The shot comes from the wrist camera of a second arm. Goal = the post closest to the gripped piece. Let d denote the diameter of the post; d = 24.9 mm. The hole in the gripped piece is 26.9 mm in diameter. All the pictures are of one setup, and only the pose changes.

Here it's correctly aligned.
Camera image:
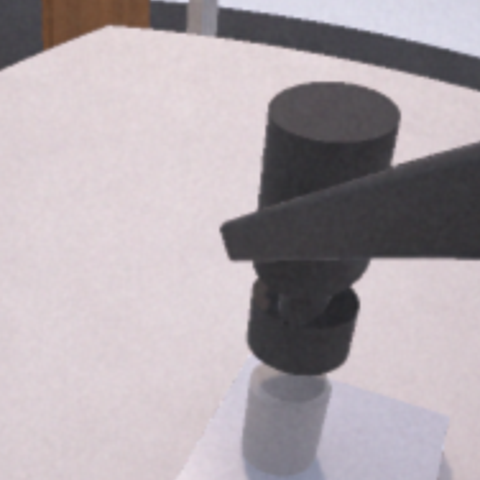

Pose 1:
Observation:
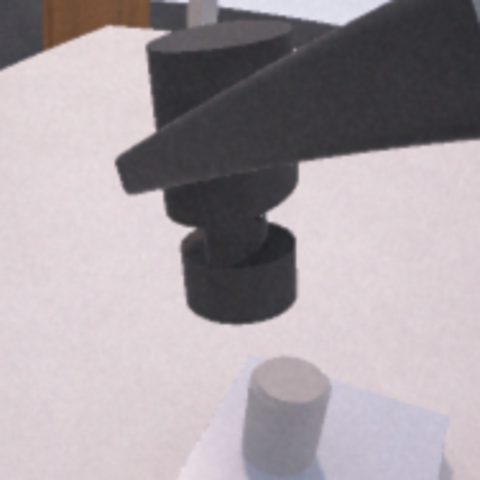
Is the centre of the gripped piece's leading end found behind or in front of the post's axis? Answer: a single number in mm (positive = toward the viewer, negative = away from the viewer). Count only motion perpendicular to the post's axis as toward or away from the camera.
3.7

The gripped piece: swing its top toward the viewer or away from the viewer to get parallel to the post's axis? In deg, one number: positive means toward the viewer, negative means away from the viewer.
3
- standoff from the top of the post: 29.0 mm

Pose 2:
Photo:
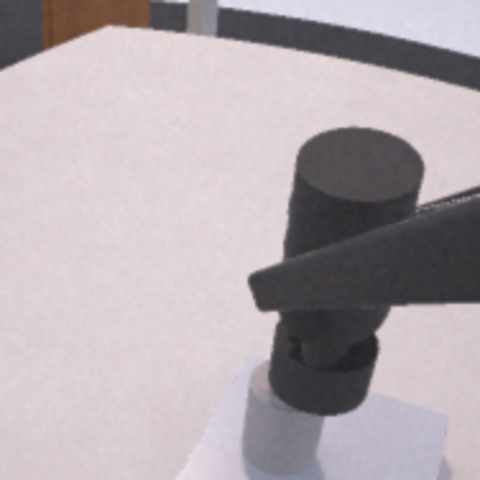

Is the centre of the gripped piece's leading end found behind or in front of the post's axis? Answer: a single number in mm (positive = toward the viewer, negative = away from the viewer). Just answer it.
2.0

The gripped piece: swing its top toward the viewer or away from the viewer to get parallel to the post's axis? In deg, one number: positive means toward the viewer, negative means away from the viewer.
0
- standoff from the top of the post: 2.6 mm

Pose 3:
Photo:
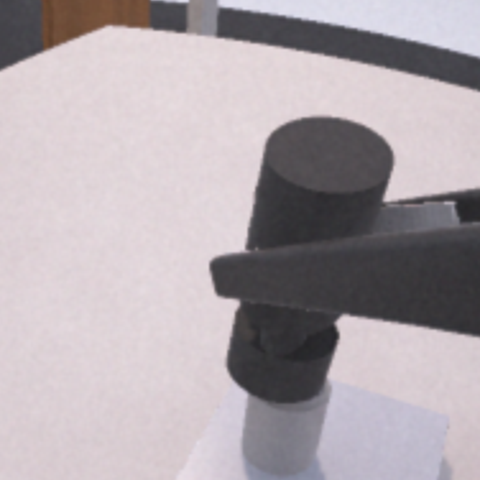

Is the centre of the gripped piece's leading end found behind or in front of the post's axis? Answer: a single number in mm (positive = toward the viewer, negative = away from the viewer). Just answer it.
1.4

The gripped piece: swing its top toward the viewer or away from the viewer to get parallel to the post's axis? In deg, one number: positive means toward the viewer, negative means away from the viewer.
-1
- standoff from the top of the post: 4.1 mm

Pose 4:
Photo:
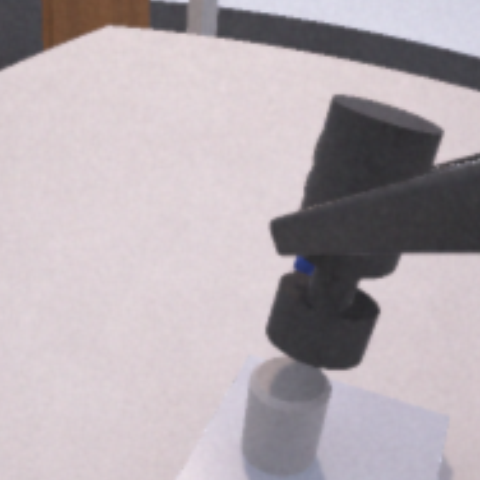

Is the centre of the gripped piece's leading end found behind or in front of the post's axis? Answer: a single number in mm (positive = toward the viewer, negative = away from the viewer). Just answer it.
-4.4

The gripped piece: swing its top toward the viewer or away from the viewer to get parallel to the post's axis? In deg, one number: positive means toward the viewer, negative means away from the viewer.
11
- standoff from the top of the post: 11.2 mm

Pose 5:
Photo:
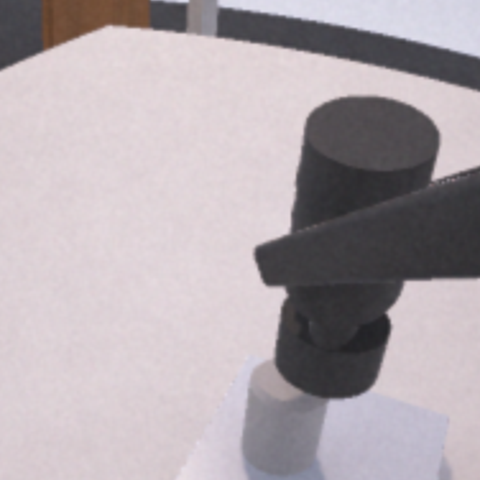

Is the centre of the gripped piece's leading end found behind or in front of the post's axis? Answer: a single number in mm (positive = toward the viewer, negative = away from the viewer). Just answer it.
5.8

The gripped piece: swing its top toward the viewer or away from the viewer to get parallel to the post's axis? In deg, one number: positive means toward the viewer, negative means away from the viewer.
-2
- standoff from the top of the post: 13.0 mm

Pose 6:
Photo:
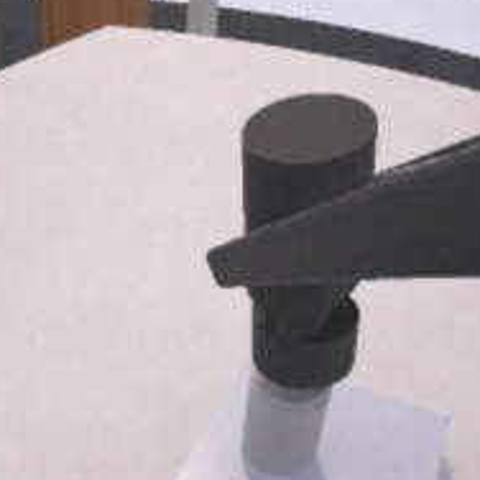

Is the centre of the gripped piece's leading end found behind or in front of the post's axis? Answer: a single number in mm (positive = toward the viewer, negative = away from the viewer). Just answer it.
1.2

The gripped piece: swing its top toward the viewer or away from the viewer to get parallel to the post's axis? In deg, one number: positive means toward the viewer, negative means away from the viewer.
-2
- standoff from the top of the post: 10.2 mm

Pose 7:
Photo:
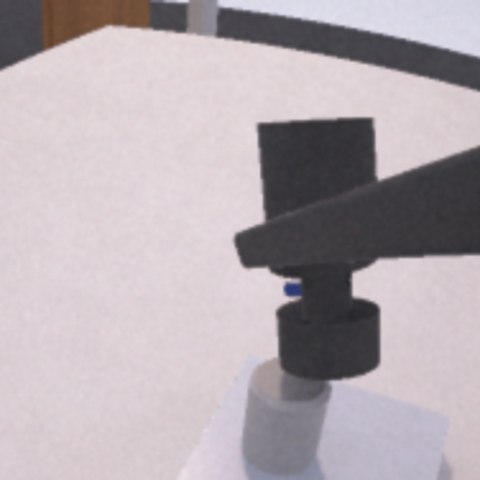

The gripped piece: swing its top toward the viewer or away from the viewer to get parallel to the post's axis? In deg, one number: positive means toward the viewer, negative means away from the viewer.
17
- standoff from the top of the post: 7.1 mm
